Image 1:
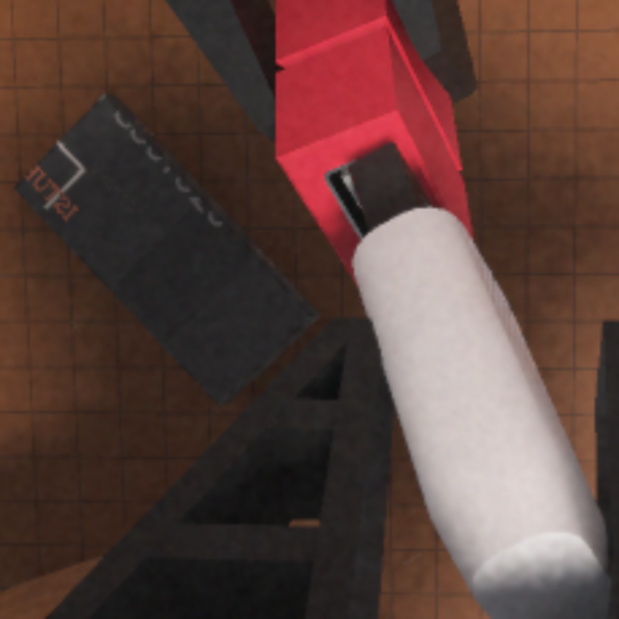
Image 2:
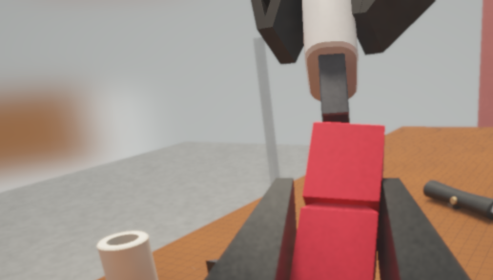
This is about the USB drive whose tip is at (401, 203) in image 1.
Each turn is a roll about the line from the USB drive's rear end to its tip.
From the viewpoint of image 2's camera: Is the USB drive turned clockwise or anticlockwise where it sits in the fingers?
Clockwise
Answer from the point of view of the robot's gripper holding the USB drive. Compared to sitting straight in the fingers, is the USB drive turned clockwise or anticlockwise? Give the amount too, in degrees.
24° anticlockwise
